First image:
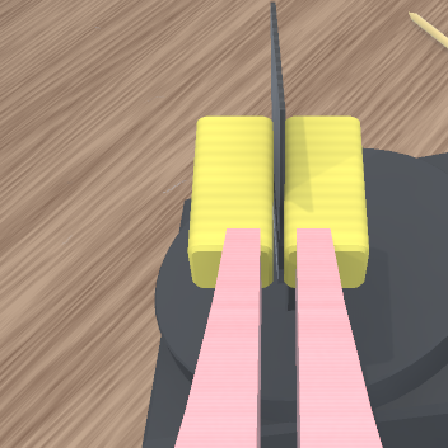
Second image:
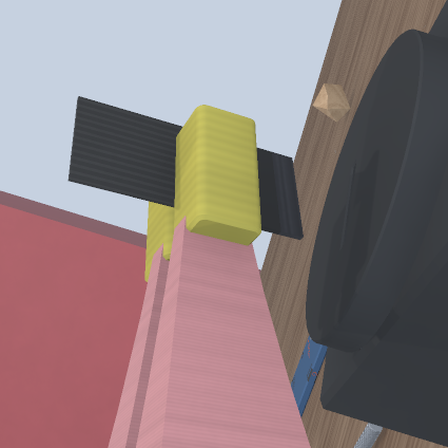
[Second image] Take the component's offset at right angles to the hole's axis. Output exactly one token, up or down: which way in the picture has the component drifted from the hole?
down
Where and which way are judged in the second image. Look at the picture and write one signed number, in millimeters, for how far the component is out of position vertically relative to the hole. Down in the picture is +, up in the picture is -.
+2 mm
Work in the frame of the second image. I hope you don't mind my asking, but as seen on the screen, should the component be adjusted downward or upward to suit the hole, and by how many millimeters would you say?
Upward, 2 mm
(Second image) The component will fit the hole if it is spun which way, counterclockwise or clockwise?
clockwise
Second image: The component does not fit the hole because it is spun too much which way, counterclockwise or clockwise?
counterclockwise
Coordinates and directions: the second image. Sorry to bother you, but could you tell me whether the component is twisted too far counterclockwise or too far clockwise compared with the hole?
Counterclockwise
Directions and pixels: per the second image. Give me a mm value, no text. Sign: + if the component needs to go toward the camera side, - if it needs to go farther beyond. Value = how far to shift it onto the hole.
-1
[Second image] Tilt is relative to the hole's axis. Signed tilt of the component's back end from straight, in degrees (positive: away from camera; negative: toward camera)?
-21°
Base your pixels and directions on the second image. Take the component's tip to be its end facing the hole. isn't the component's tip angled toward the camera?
no
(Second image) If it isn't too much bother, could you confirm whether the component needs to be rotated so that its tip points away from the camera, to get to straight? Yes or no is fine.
No
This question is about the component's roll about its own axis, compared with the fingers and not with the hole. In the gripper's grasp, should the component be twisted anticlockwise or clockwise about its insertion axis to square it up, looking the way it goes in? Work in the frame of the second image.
Clockwise
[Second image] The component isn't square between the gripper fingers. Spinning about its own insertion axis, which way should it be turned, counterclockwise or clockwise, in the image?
clockwise
